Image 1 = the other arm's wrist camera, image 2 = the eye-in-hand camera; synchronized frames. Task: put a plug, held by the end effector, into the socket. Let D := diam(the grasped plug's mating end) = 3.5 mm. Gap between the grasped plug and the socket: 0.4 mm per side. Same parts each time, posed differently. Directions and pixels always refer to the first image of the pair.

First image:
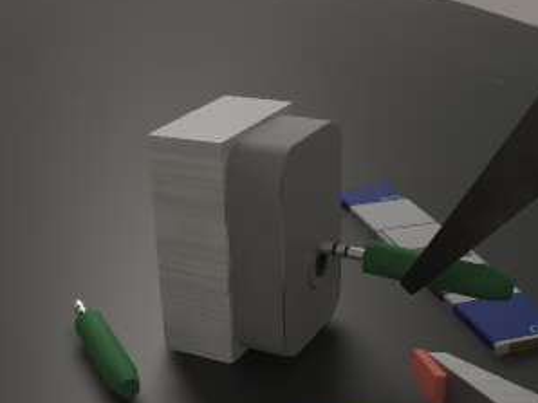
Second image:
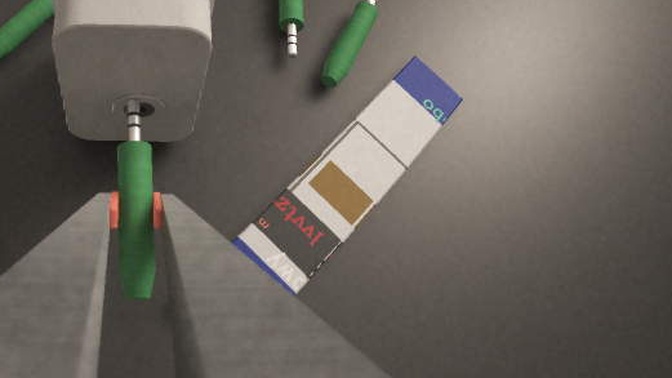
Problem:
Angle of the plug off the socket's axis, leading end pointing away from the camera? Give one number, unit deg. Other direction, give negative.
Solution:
-3

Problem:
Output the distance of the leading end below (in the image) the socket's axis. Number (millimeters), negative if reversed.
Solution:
-4

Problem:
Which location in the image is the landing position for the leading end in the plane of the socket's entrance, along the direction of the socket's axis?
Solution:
(319, 245)

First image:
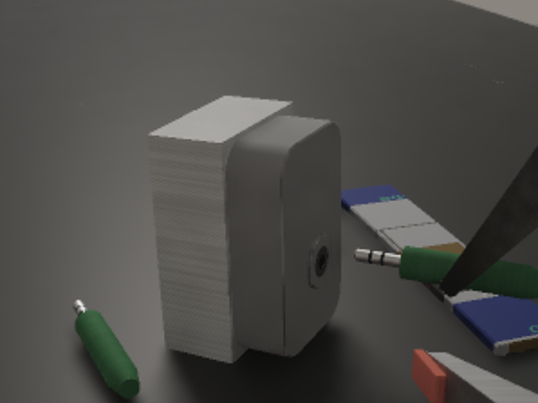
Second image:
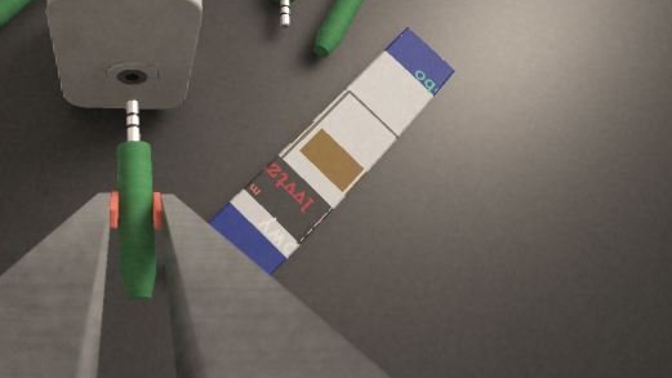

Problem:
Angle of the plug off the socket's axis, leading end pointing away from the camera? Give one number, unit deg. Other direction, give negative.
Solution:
-2

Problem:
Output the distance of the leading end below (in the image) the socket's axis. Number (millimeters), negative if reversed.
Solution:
-4

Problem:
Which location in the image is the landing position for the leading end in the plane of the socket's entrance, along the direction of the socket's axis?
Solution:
(321, 248)

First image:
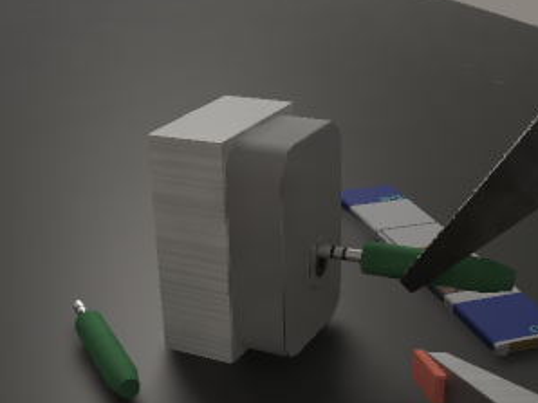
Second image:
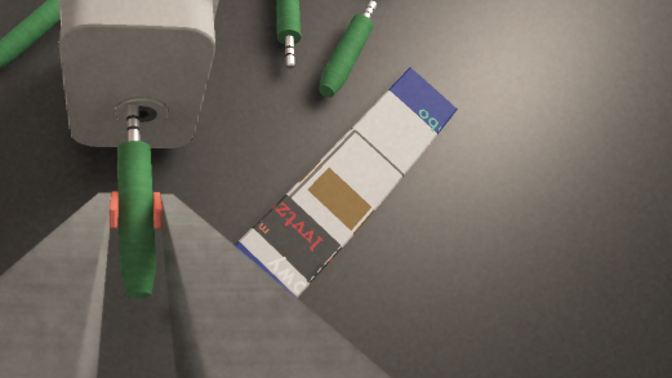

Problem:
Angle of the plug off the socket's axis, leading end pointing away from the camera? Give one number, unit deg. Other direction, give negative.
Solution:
-2

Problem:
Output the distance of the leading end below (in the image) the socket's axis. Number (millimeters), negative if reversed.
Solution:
-3

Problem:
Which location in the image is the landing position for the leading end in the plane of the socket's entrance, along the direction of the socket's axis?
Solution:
(317, 250)

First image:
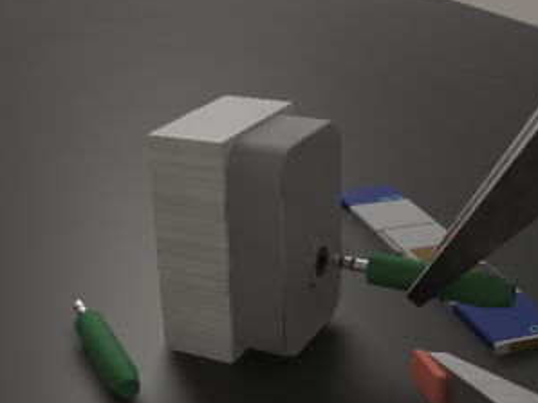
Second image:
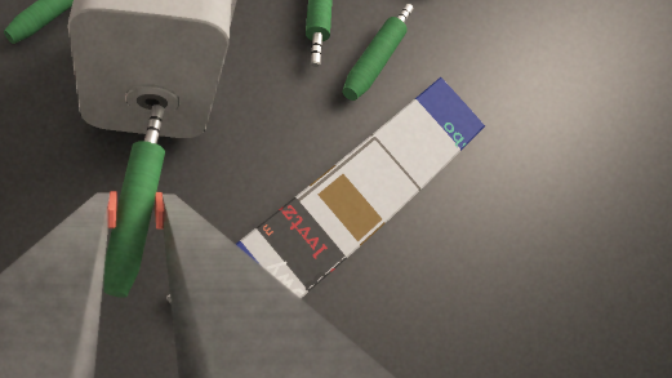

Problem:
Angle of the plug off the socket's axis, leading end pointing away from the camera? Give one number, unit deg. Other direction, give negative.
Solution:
6

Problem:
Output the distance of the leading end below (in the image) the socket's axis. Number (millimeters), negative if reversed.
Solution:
-1

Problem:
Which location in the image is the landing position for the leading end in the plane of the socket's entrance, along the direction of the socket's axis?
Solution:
(324, 258)
